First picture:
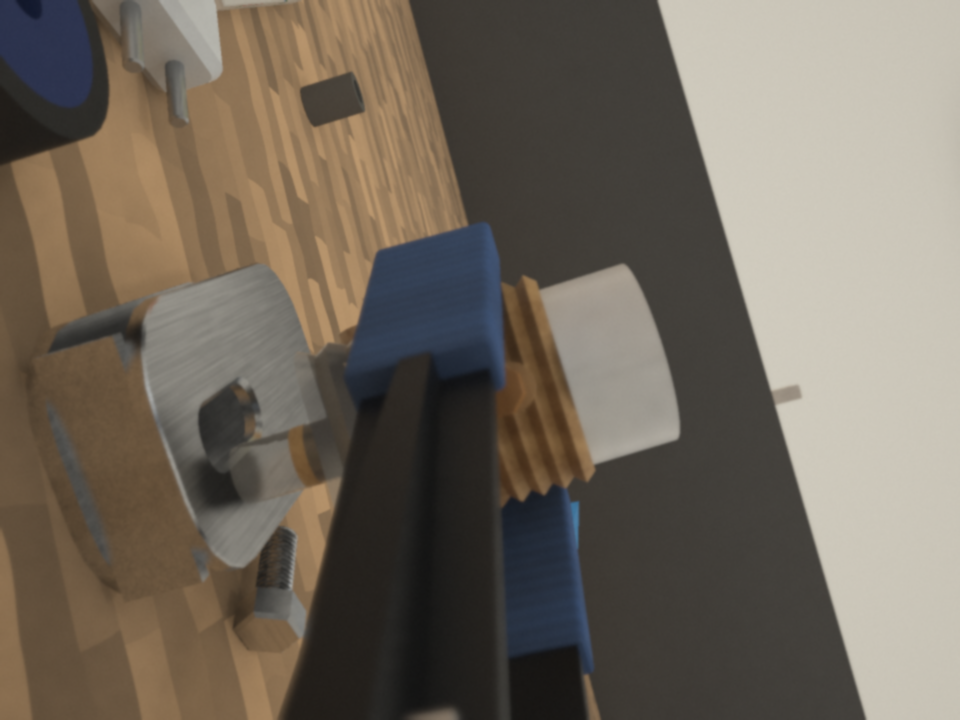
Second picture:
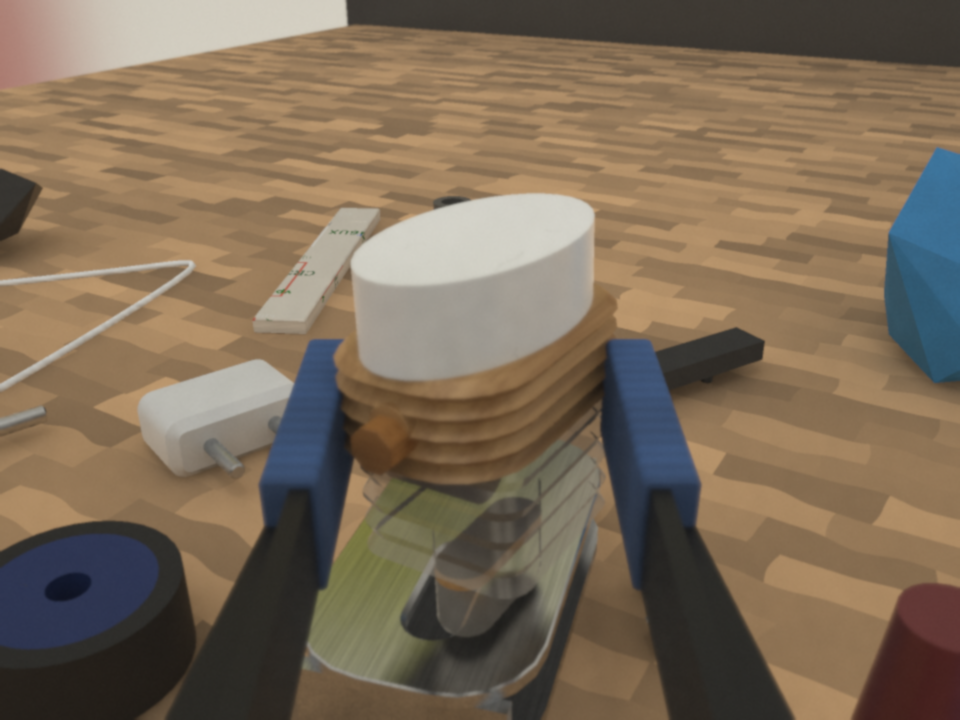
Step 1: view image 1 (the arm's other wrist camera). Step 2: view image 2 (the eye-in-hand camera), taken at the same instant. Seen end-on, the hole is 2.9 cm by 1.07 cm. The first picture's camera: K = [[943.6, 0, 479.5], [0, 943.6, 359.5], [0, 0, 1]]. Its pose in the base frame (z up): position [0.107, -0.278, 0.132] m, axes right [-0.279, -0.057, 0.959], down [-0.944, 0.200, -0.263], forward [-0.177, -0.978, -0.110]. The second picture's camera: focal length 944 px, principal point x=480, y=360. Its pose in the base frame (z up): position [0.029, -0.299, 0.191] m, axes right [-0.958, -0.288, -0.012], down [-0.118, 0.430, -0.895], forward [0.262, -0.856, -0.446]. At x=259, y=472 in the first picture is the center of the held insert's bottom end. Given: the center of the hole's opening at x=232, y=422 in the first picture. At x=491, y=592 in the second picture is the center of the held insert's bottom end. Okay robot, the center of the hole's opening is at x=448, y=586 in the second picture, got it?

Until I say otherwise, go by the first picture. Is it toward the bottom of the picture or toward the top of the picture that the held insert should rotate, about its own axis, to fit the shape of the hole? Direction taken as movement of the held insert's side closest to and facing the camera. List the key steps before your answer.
Across its leading end, its midline runs from x=252, y=445 to x=267, y=498
Matched to the hole, that would run from x=250, y=447 to x=269, y=497
So it's rolled about 15° toward the top of the picture
Answer: down
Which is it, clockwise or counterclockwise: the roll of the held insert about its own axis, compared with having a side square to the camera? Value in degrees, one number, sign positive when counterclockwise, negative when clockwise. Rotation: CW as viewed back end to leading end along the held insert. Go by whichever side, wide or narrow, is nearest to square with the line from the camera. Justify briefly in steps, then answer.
Across its leading end, its midline runs from x=252, y=445 to x=267, y=498
Square to the camera, that would run from x=251, y=445 to x=267, y=498
So it's rolled about 2° clockwise
Answer: -2
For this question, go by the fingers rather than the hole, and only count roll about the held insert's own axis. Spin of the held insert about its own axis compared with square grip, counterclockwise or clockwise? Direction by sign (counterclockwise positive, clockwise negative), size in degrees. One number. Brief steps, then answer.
Across its leading end, its midline runs from x=252, y=445 to x=267, y=498
Square in the fingers, that would run from x=248, y=450 to x=270, y=493
So it's rolled about 32° clockwise
Answer: -32
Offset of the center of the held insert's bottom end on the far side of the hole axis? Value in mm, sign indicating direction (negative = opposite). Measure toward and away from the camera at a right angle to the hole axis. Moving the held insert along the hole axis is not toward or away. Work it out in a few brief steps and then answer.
The first picture: leading end at x=259, y=472, hole at x=232, y=422
The second picture: leading end at x=491, y=592, hole at x=448, y=586
Let g be the gap along the axis, d the offset away from the first picture's camera, and s the offset downward in the first picture
s ≈ 9.9 mm
In the first picture it looks 2.1 mm out along the axis: 0.93 g + 0.36 d - 0.01 s = 2.1
In the second picture it looks 8.1 mm across the axis (right is positive): 0.52 d + 0.85 s = 8.1
Solving: g = 2.6 mm, d = -0.6 mm
Answer: -0.6
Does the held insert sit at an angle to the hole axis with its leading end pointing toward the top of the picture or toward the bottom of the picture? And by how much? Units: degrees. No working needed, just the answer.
down, 2°
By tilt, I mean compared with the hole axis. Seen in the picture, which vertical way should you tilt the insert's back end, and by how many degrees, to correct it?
Down, 2°
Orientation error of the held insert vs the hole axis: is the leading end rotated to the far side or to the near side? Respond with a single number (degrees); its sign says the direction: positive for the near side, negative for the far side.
2
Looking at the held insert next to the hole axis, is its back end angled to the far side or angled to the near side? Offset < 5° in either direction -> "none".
none
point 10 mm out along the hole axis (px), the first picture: x=285, y=407
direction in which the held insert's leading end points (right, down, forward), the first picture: [-0.95, 0.30, 0.08]
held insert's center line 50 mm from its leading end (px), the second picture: x=484, y=353
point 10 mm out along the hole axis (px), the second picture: x=447, y=545
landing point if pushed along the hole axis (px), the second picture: x=491, y=603
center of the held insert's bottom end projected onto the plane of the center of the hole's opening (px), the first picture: x=246, y=476
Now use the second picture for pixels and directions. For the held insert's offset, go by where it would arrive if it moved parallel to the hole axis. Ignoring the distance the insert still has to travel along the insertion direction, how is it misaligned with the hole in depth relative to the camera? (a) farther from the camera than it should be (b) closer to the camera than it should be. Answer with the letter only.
b
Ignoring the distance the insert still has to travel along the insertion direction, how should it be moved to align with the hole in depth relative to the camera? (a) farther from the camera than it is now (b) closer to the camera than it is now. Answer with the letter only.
a
